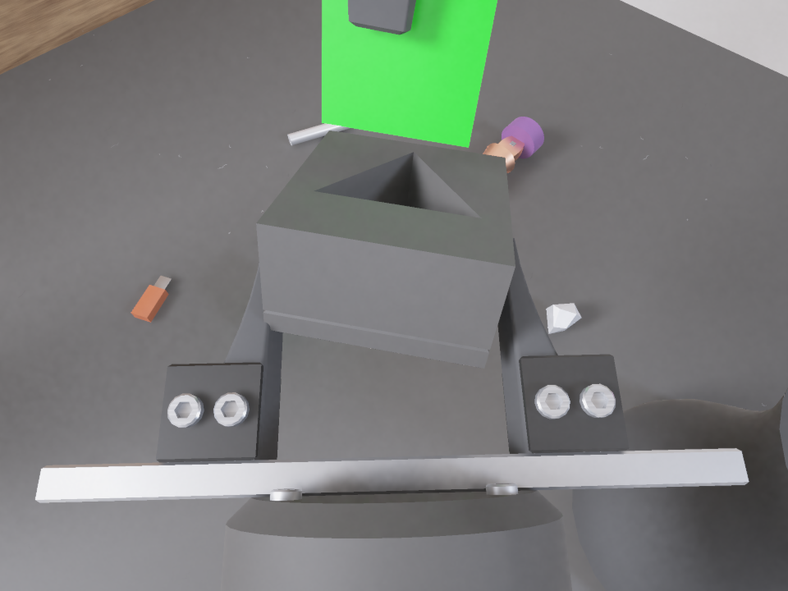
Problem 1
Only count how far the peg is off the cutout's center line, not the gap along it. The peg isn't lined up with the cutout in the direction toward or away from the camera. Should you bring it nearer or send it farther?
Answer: Nearer
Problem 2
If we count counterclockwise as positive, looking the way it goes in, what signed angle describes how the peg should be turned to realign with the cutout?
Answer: 3°
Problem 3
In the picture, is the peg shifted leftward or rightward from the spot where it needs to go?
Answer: It's shifted leftward.
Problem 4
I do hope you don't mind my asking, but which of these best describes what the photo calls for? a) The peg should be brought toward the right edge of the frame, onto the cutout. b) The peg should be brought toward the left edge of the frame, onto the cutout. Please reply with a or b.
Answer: a
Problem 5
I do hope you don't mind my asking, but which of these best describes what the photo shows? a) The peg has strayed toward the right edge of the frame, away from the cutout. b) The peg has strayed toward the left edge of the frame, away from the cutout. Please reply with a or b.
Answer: b
